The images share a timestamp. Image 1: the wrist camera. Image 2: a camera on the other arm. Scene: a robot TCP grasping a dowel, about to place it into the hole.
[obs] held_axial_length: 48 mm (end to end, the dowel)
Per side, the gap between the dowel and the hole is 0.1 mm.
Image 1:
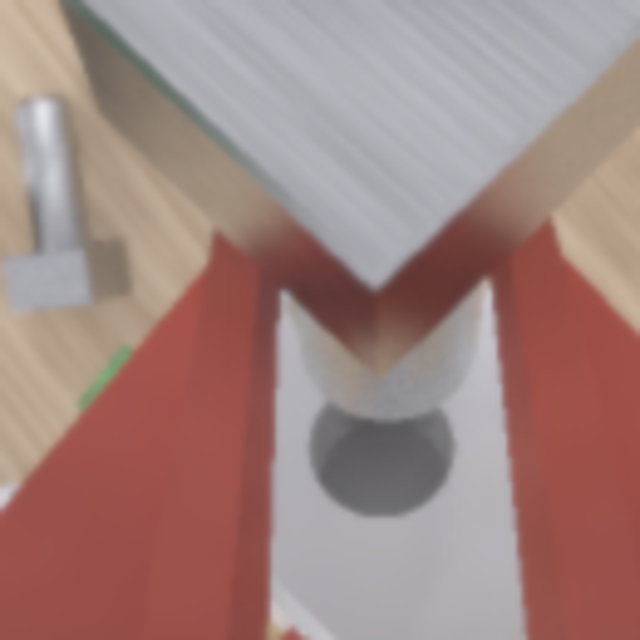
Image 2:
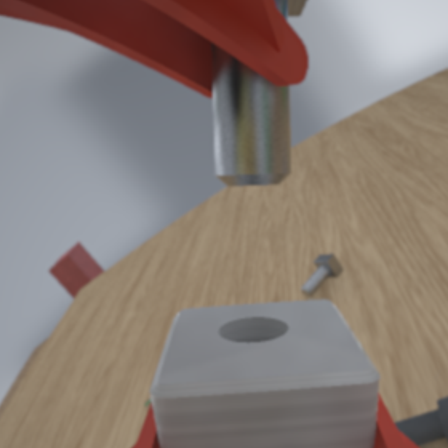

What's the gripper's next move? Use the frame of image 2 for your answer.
Move the dowel 1.5 mm to the left. Then guide it straight in.
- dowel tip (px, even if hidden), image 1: [388, 344]
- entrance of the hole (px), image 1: [381, 447]
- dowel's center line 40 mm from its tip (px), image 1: [377, 71]
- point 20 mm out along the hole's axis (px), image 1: [377, 387]
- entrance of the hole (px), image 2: [253, 328]
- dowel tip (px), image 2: [253, 184]
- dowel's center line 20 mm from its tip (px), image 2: [250, 76]
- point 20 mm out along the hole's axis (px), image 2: [247, 226]
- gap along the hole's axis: 27.6 mm
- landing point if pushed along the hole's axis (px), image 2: [261, 328]
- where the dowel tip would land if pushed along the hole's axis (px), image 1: [391, 434]
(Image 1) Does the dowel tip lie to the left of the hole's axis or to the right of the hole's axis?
right
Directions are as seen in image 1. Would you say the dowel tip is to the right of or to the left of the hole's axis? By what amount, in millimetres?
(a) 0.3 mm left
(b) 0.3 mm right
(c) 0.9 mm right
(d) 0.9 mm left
c
